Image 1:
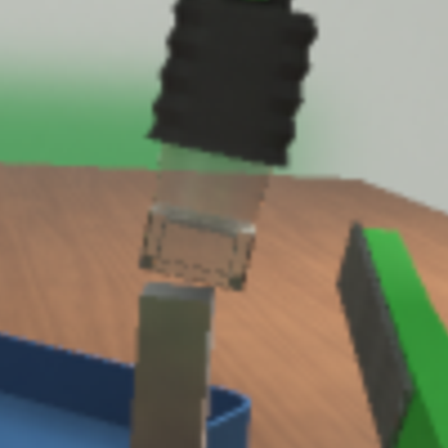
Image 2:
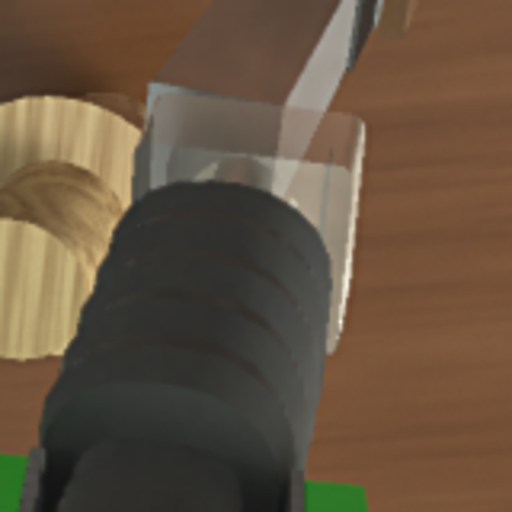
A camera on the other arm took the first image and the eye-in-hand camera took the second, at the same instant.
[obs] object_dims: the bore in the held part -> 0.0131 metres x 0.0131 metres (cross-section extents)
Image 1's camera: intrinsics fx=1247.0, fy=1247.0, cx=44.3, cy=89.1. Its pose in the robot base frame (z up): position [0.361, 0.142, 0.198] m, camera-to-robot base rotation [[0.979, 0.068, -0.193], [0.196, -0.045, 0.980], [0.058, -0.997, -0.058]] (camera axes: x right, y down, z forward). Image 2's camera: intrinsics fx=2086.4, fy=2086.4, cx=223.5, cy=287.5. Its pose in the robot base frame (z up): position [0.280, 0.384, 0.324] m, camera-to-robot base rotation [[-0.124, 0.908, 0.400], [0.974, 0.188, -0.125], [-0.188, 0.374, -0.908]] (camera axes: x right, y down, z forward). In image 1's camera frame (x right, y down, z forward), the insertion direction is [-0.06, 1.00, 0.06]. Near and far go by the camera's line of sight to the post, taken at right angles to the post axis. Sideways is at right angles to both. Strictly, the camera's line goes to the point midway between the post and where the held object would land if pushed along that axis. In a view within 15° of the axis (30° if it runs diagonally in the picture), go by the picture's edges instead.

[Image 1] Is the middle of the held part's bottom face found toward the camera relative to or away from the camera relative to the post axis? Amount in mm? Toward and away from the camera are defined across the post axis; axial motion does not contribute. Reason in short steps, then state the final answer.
Image 1: leading end at [191, 272], post at [178, 291]
Image 2: leading end at [253, 195], post at [208, 158]
Let g be the gap along the axis, d the offset away from image 1's camera, and s the offset to the right in image 1
s ≈ 2.1 mm
In image 1 it looks 3.4 mm out along the axis: 0.98 g + 0.21 d = 3.4
In image 2 it looks 5.1 mm across the axis (right is positive): 0.89 d + 0.45 s = 5.1
Solving: g = 2.5 mm, d = 4.7 mm
Answer: Away, 4.7 mm
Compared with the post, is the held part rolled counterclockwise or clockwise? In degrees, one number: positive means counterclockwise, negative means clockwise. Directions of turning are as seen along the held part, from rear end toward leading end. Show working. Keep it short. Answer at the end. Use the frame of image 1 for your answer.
Across its leading end, its midline runs from [141, 261] to [243, 284]
Matched to the post, that would run from [141, 260] to [242, 284]
So it's rolled about 2° counterclockwise
Answer: 2
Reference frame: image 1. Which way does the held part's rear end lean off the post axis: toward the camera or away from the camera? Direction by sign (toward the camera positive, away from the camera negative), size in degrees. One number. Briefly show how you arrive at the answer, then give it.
If it were straight, the held part would be seen about 79° from end-on
It's seen about 82° from end-on
Its rear end leans 82 - 79 = 3° away from the camera, so its leading end points toward the camera
Answer: -3
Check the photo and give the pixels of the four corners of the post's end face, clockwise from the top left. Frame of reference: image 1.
[147, 281], [215, 287], [211, 302], [139, 294]
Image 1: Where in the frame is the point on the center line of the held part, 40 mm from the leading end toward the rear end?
[238, 52]
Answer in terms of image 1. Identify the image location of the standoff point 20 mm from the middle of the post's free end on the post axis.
[185, 177]
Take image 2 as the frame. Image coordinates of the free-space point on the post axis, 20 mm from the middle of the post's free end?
[159, 237]
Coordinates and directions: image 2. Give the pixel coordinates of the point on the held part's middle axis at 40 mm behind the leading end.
[177, 455]
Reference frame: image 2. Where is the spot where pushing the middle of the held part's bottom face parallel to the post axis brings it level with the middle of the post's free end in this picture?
[258, 186]
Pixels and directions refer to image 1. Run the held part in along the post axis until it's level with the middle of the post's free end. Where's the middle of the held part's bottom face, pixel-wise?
[190, 286]
